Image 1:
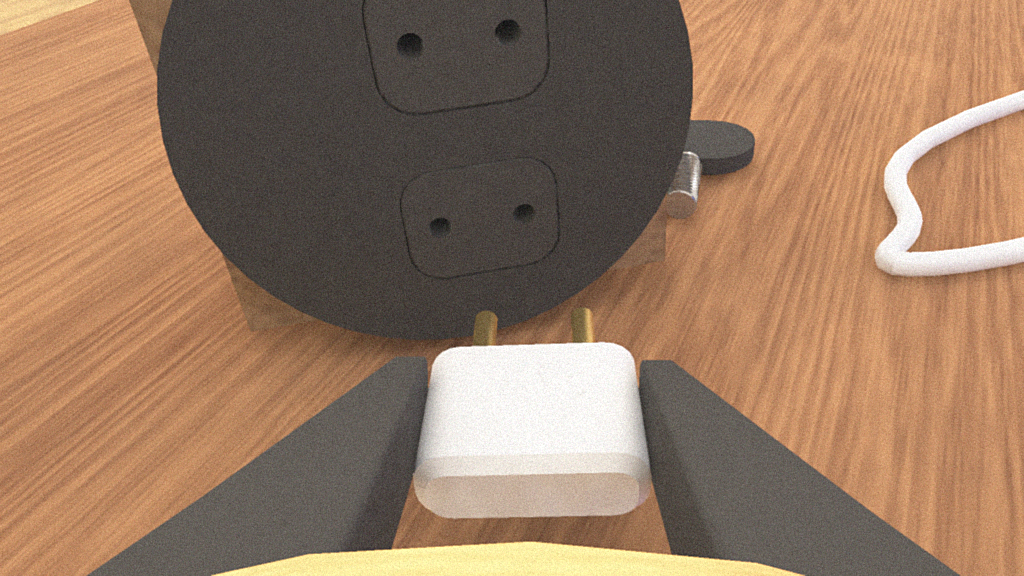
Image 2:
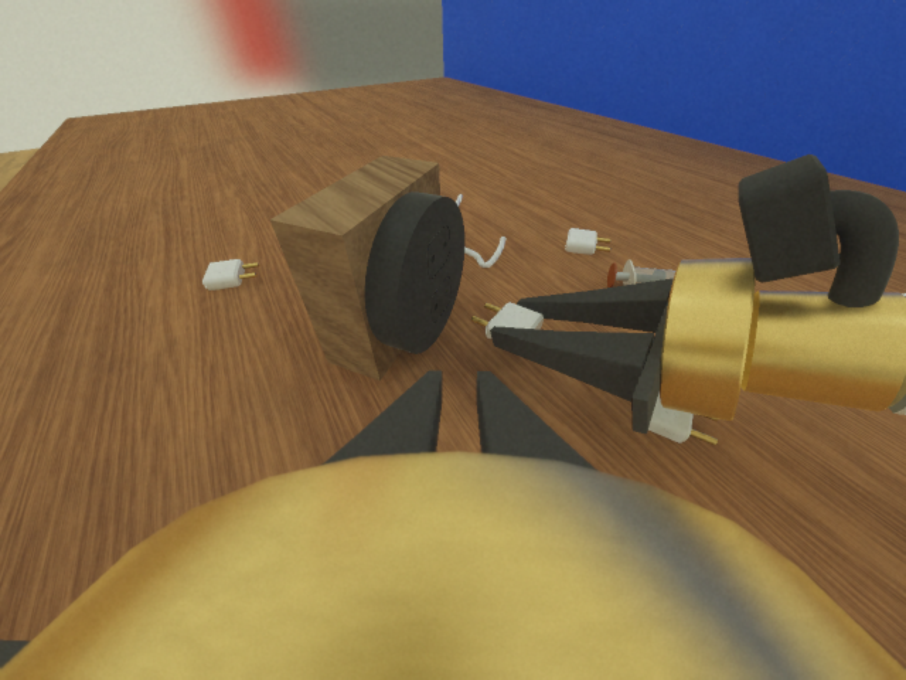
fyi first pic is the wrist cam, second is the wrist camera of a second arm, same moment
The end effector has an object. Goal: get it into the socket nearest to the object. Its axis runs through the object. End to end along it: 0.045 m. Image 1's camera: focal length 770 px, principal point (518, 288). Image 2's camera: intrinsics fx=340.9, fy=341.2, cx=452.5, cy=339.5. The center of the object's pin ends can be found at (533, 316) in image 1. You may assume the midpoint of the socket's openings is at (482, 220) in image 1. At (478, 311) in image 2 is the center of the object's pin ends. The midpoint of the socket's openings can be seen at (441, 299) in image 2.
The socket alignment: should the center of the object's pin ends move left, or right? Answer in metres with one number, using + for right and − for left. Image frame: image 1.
-0.0046
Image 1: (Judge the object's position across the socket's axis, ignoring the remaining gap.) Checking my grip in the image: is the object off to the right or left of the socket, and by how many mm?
Right, 4.6 mm
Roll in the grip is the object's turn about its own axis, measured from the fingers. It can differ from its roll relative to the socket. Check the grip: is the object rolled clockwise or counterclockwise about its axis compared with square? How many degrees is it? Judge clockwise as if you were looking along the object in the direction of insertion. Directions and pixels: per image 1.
Counterclockwise, 3.3°
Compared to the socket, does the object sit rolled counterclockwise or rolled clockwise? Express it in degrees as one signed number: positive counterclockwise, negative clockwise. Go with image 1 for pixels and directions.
-1.3
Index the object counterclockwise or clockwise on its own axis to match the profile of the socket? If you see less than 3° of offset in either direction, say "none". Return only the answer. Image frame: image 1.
none
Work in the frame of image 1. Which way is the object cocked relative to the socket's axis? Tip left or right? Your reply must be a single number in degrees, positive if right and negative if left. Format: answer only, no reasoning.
11.2
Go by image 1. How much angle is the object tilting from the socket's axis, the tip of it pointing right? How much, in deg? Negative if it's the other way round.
11.2
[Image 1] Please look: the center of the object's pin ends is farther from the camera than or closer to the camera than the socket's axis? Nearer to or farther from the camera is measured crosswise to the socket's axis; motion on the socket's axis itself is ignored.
Farther
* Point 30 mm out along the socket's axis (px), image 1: (504, 298)
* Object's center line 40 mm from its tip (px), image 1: (532, 470)
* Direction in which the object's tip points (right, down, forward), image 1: [0.02, -0.58, 0.82]
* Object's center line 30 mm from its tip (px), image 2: (514, 325)
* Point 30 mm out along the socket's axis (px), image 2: (478, 309)
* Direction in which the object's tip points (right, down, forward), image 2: [-0.82, -0.38, 0.42]
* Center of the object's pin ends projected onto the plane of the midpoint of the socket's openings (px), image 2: (444, 302)
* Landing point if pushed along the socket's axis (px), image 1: (510, 242)
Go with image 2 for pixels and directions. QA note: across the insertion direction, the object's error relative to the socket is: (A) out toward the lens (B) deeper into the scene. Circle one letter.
B
